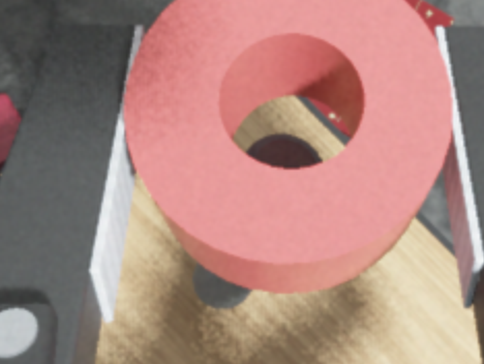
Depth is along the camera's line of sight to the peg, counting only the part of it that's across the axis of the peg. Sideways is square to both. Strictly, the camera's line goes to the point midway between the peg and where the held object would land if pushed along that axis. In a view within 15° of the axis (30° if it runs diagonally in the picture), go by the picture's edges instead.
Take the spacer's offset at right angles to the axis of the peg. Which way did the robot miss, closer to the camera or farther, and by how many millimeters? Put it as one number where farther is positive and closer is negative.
+1 mm
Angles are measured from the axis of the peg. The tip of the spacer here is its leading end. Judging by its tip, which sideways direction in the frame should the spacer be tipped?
Left
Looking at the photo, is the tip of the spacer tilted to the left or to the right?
To the right.
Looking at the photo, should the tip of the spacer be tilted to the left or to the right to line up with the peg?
To the left.
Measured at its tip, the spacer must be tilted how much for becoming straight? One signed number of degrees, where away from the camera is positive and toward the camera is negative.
-8°
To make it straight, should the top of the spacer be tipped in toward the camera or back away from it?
It should be tipped 8 degrees back away from the camera.
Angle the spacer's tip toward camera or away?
toward
